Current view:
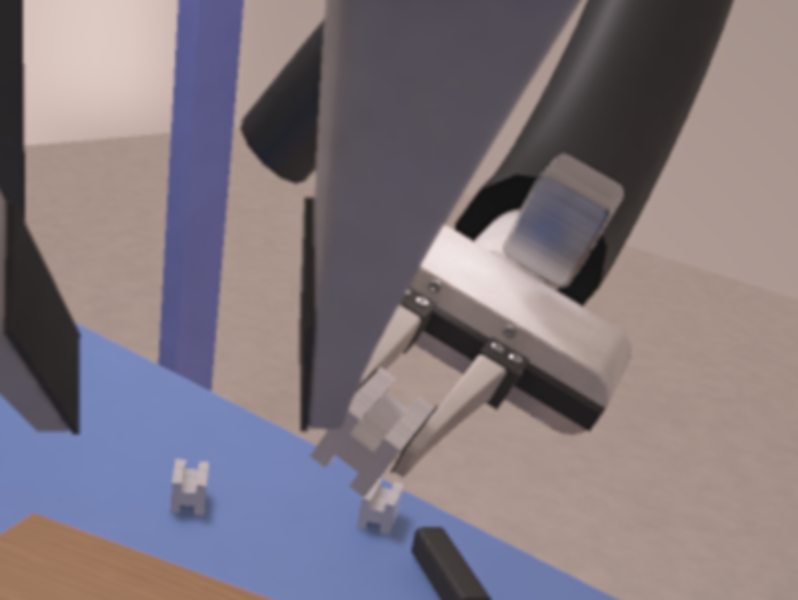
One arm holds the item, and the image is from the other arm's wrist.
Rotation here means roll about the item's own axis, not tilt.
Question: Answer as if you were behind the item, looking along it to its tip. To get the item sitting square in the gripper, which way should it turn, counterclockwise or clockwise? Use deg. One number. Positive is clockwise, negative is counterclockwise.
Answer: 7
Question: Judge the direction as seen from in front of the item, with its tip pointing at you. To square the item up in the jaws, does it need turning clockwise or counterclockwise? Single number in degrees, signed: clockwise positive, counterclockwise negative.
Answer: -7
